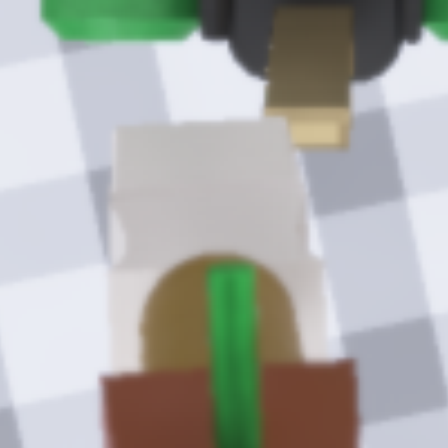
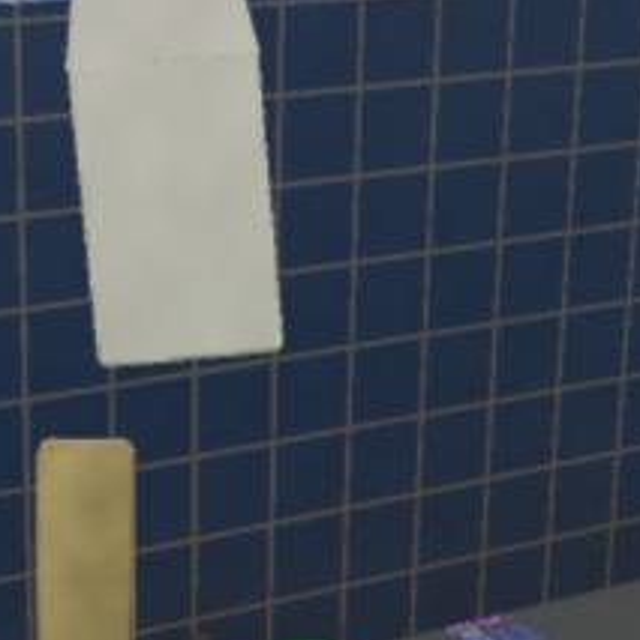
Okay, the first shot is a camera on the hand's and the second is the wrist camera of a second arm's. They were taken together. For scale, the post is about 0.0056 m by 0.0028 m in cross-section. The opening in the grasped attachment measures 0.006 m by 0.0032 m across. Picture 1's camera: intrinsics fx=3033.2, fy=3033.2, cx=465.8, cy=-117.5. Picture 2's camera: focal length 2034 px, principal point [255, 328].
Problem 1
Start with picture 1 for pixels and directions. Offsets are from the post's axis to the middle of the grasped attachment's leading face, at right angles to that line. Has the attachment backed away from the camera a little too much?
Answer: Yes

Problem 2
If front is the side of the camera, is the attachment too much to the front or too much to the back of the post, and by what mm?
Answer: Too much to the back, 1.9 mm.

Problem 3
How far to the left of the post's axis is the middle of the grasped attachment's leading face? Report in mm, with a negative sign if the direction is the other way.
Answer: 6.1

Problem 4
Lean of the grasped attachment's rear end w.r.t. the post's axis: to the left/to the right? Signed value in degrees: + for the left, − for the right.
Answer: -4

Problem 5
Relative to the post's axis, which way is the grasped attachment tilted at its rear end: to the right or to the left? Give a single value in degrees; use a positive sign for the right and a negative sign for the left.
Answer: 4

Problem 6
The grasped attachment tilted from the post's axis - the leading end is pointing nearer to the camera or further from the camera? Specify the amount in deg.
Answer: 11 degrees further

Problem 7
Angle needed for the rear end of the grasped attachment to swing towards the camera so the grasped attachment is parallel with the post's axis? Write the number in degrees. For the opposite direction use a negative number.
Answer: -11
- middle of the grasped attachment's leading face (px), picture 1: [202, 184]
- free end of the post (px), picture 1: [306, 132]
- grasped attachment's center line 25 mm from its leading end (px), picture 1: [213, 286]
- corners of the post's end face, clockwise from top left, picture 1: [265, 115], [346, 115], [346, 150], [265, 150]
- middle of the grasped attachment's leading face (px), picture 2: [190, 346]
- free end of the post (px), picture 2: [86, 440]
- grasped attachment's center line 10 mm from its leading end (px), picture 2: [175, 185]
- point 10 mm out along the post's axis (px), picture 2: [86, 275]
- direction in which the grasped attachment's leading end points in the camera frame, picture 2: [0.09, 0.98, 0.19]
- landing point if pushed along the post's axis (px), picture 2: [190, 438]
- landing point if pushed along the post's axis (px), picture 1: [208, 149]

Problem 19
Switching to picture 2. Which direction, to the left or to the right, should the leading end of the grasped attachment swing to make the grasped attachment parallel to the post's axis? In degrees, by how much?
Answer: 6 degrees left

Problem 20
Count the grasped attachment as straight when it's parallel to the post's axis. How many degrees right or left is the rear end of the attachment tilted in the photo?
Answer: 6° left.
